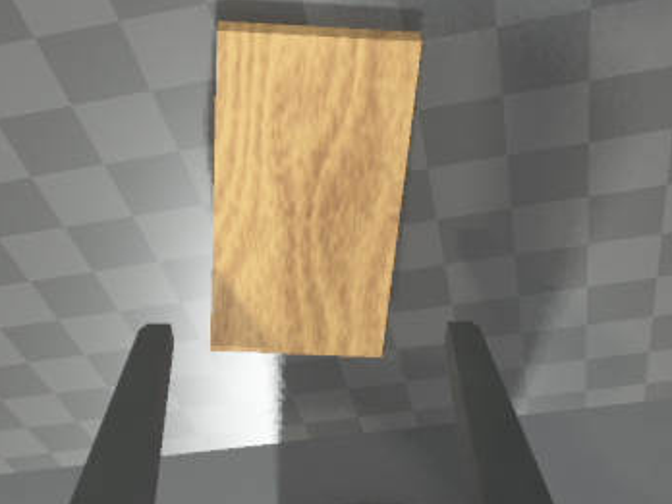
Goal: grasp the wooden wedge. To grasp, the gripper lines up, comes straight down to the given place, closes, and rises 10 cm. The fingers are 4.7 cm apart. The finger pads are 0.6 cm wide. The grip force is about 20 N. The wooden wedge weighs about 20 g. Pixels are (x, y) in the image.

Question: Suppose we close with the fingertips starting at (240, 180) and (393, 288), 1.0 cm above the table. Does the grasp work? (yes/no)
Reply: no
